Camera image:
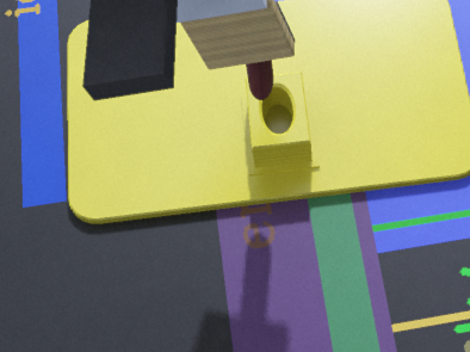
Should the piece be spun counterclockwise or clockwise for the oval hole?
Counterclockwise
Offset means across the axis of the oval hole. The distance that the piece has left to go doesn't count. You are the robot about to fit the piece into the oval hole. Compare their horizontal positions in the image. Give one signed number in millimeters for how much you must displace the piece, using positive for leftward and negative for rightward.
-3.6 mm
